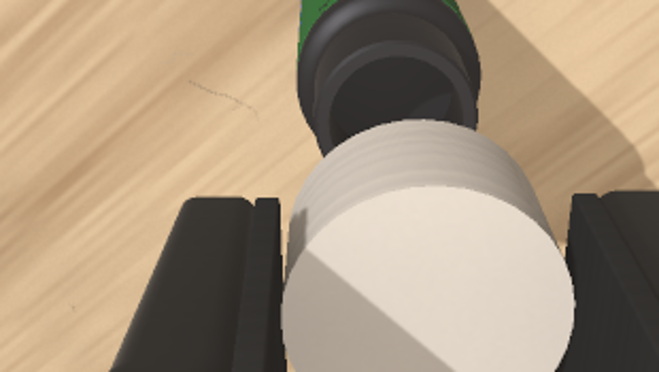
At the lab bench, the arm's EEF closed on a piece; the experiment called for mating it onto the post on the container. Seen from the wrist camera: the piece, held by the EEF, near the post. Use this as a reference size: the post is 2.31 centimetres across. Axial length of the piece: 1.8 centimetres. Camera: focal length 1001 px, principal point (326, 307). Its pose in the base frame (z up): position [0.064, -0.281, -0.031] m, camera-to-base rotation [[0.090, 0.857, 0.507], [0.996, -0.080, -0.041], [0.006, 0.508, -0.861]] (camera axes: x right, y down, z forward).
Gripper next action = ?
It's lined up and straight, so guide it straight on.
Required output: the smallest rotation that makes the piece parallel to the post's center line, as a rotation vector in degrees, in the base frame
[-1, 1, 0]
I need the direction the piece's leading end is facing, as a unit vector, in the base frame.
[0.01, 0.01, -1.00]
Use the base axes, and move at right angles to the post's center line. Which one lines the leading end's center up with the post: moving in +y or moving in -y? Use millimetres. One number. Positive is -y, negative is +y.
-0.4
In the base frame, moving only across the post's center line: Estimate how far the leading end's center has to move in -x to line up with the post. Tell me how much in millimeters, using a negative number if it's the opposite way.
0.3
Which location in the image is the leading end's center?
(414, 239)
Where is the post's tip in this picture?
(396, 122)
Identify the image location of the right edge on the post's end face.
(474, 107)
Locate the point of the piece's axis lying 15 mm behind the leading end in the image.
(425, 308)
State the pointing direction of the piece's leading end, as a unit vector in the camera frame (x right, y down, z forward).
[0.01, -0.50, 0.87]
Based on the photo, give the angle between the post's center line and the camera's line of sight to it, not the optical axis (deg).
21°
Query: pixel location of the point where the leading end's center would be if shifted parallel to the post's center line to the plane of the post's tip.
(393, 124)
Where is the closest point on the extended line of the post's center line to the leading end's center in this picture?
(417, 237)
